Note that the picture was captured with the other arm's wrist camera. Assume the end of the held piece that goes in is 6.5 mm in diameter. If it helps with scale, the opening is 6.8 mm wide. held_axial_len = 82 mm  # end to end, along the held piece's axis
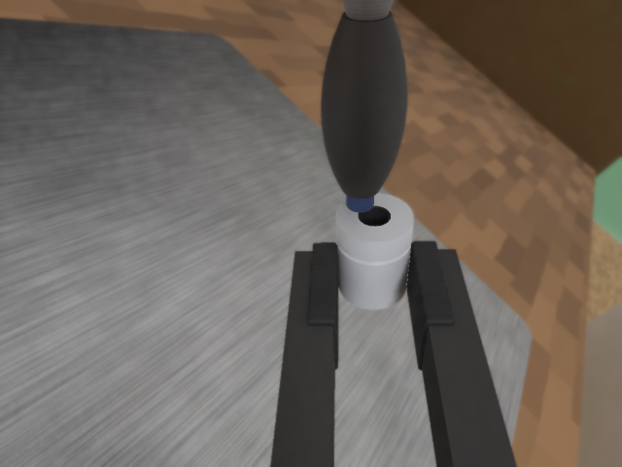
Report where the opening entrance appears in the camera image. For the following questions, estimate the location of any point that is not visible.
(374, 215)
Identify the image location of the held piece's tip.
(359, 204)
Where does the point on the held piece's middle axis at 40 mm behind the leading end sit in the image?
(366, 23)
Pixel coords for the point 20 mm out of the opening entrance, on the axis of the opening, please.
(376, 138)
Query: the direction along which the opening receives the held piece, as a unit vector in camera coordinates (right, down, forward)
[0.07, 0.75, 0.66]
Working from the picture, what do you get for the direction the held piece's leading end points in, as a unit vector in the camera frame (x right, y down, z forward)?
[0.04, 0.75, 0.66]
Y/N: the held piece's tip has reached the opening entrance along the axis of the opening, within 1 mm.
yes
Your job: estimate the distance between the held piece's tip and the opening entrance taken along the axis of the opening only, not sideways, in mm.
0.7 mm
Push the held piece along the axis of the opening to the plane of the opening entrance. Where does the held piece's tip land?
(359, 206)
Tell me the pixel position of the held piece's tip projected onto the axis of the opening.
(374, 213)
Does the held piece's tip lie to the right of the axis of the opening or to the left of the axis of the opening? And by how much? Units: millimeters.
left, 3.4 mm
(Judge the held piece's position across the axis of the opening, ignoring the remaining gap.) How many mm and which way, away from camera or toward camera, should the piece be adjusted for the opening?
3.2 mm toward the camera.
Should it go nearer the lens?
Yes
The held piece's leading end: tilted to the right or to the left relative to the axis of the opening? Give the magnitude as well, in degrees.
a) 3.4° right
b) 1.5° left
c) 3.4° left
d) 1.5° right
b
